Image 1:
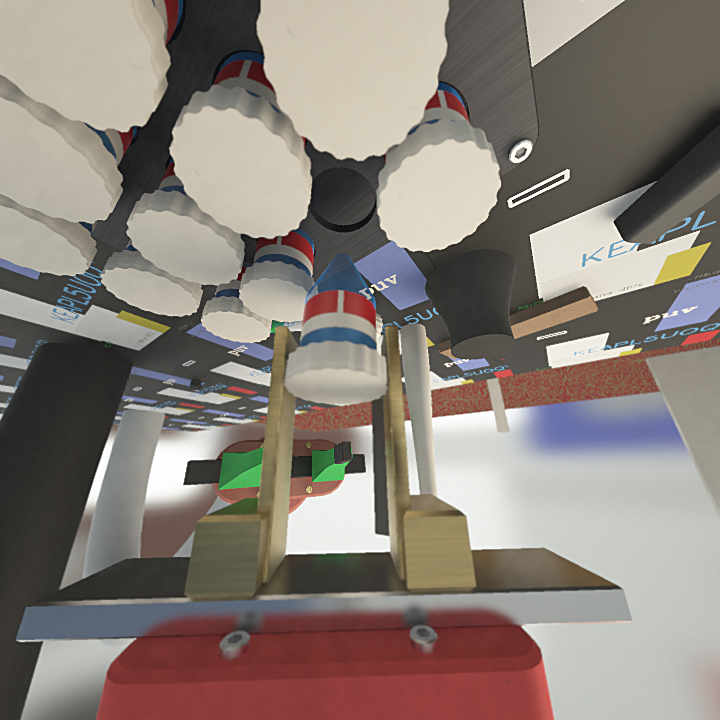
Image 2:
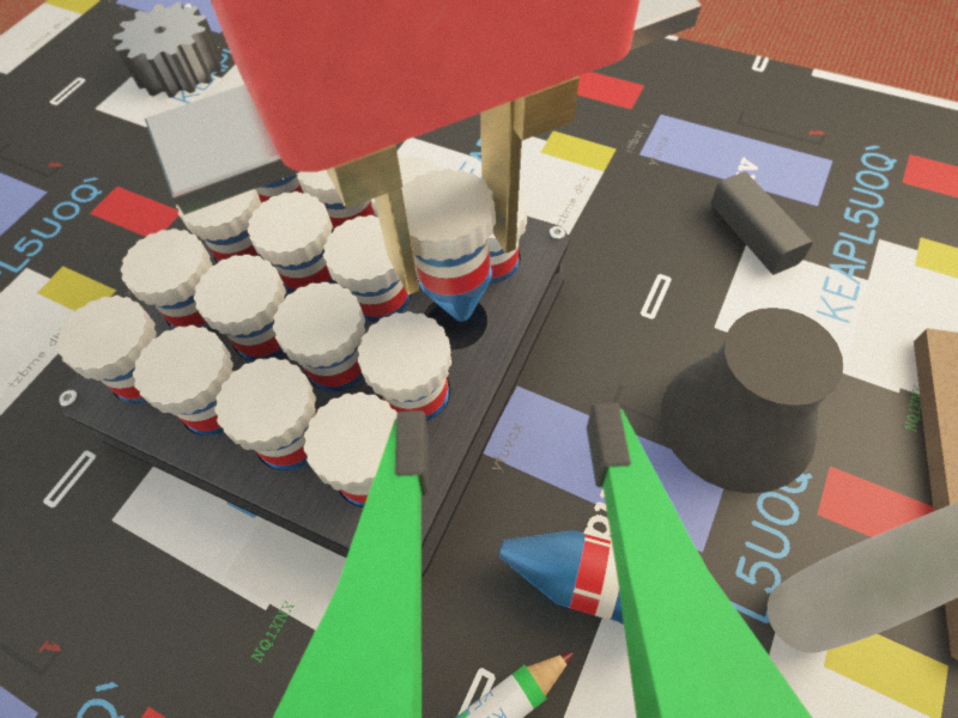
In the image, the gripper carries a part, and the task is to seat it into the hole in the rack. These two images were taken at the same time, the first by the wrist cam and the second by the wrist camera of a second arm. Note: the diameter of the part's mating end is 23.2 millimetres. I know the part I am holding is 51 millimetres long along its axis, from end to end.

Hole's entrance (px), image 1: (342, 203)
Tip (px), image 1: (342, 259)
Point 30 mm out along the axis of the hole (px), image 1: (340, 269)
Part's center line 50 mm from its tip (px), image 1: (337, 386)
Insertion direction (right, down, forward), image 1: [-0.01, -0.92, 0.39]
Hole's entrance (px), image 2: (454, 321)
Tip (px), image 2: (462, 314)
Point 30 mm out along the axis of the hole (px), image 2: (447, 271)
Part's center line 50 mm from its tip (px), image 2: (442, 206)
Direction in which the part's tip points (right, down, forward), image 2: [0.10, 0.55, 0.83]
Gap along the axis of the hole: 16.9 mm
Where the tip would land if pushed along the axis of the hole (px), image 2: (465, 340)
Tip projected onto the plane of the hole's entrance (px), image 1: (343, 226)
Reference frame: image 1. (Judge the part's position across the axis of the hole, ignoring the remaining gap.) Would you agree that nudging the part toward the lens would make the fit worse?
No
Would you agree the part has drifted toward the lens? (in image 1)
No
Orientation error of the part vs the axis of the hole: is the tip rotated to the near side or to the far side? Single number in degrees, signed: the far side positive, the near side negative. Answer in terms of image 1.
4
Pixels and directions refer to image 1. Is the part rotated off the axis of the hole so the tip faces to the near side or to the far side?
Far side
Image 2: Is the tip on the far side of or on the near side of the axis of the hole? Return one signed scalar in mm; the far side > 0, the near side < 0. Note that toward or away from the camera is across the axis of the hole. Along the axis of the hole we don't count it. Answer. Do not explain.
-8.9
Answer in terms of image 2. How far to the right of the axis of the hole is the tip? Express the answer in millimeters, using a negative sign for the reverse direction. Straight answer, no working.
3.1
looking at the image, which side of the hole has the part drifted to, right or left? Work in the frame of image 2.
right
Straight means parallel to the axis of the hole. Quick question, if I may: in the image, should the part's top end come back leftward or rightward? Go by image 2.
It should come back 2° rightward.
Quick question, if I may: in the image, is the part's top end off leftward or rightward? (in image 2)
It is off 2° leftward.
